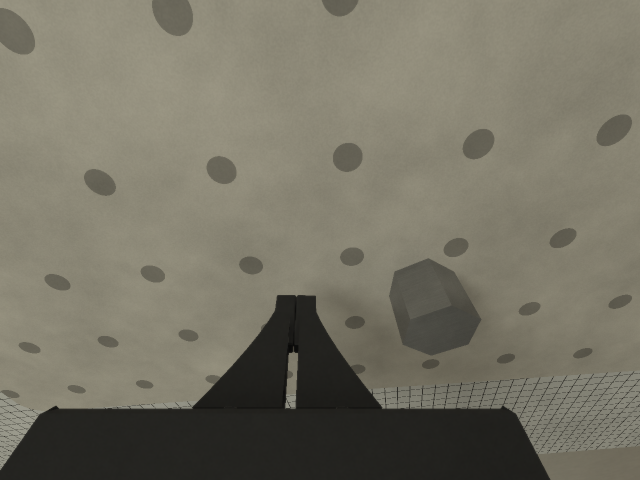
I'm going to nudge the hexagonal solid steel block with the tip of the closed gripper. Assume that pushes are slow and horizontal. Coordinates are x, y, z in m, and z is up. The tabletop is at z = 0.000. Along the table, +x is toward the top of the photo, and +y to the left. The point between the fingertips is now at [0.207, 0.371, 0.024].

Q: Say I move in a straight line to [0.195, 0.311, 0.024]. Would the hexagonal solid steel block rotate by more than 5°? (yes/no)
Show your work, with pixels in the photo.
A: The push goes from [296, 299] to [409, 312].
In the photo, it goes mostly right.
The center of mass is at [429, 306]. Projected to the push's height, it's at [433, 314].
The push's line passes through the center of mass.
Pushing right, through the center of mass, slides it with almost no turn.
Answer: no

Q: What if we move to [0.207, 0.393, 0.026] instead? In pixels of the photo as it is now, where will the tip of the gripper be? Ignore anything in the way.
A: [253, 303]

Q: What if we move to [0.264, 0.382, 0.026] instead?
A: [263, 205]
